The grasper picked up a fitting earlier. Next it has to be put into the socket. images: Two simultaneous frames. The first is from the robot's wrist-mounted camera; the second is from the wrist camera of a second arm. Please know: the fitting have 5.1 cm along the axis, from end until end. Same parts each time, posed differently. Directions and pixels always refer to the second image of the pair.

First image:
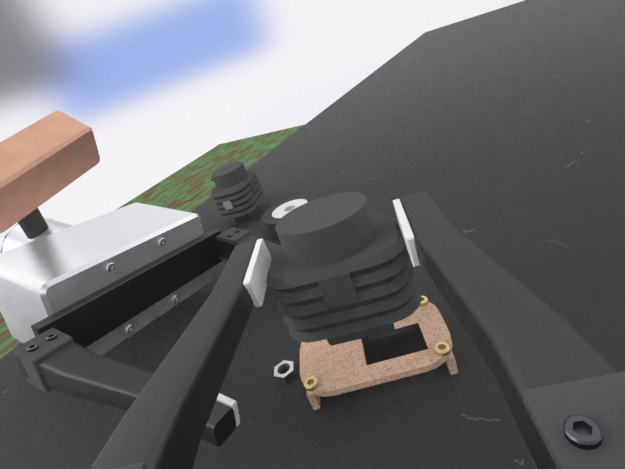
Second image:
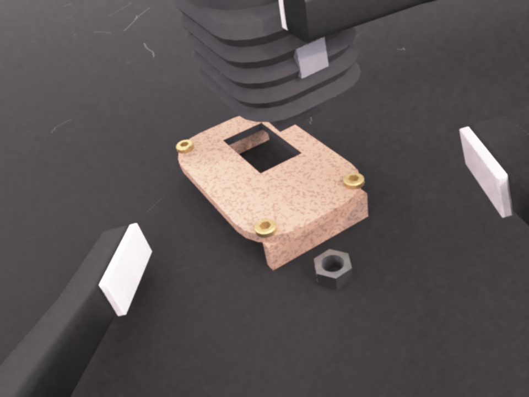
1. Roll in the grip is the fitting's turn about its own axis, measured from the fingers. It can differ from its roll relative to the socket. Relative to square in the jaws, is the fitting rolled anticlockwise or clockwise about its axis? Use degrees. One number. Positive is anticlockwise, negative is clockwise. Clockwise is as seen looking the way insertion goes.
0.0
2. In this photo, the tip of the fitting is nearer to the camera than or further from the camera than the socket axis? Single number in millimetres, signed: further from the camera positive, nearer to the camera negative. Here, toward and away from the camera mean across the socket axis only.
-6.5
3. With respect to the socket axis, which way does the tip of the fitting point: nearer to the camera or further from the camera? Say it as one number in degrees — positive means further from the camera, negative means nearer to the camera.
1.9
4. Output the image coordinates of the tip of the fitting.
(281, 105)
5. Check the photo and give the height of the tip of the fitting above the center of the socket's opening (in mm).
18.0 mm

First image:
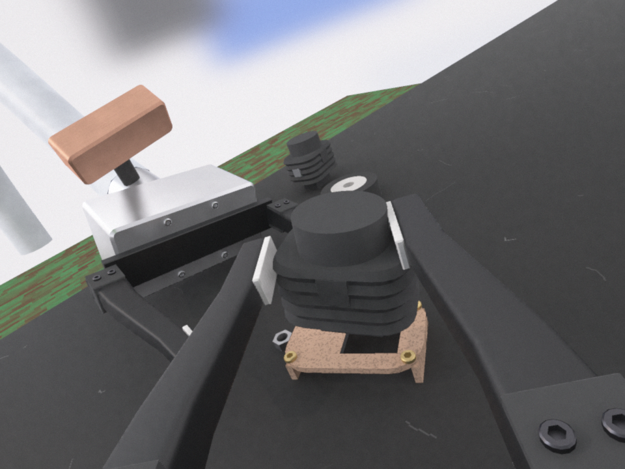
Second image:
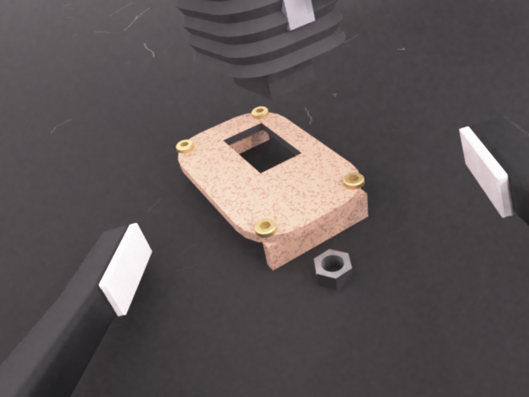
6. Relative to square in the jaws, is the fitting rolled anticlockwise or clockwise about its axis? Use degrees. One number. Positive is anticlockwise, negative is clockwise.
-16.2
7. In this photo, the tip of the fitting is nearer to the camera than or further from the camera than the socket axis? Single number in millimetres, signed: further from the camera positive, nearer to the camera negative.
4.4
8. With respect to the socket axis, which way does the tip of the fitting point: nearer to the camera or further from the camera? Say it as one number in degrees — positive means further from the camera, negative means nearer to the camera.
-8.2
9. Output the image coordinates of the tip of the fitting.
(274, 83)
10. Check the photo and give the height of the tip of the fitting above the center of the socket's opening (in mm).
19.9 mm
